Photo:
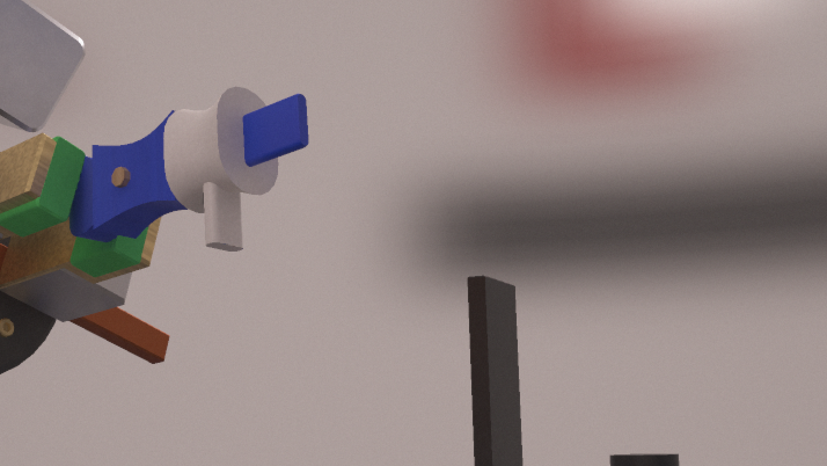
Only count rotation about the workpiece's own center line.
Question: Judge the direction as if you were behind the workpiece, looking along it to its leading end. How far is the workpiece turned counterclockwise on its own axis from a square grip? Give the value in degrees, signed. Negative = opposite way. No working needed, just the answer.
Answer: -18
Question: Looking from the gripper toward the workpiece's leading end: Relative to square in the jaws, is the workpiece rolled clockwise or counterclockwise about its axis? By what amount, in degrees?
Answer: clockwise, 18°
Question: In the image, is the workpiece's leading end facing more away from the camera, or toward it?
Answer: toward
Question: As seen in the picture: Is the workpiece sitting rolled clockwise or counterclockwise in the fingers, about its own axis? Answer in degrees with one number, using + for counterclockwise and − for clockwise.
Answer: 18
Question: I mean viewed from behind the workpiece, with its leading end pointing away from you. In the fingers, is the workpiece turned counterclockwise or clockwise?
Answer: clockwise
